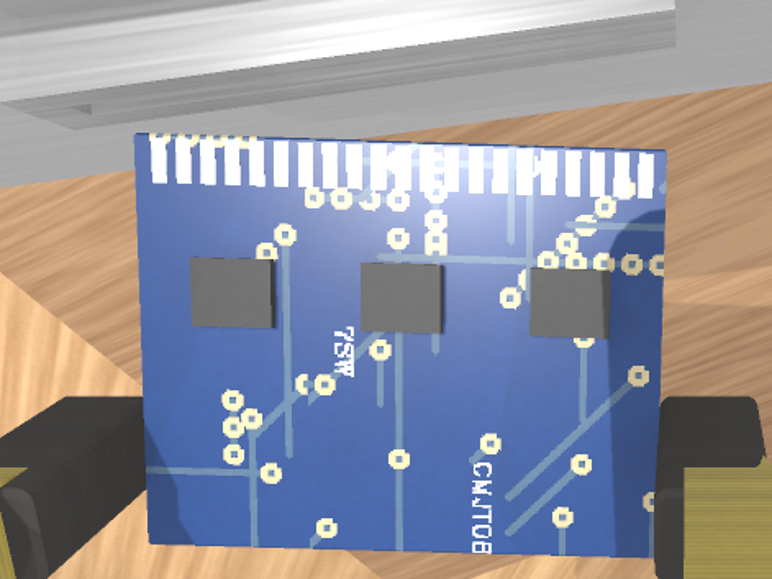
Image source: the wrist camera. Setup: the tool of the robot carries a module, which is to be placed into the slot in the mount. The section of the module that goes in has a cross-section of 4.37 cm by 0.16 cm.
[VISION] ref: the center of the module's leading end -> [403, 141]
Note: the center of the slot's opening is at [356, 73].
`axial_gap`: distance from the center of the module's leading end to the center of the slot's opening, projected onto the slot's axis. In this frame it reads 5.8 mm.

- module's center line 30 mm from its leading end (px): [404, 495]
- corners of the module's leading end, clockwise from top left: [137, 132], [663, 149], [663, 150], [146, 134]
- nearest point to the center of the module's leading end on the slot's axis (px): [366, 143]
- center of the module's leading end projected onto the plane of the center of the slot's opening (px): [393, 72]

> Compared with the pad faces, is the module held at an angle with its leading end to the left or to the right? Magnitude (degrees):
right, 2°

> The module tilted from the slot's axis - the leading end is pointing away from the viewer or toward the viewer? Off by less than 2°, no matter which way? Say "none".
toward

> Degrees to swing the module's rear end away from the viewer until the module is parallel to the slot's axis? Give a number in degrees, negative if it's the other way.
-8

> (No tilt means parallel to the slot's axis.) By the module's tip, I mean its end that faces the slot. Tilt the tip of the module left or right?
Left

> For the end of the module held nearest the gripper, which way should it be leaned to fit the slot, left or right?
right
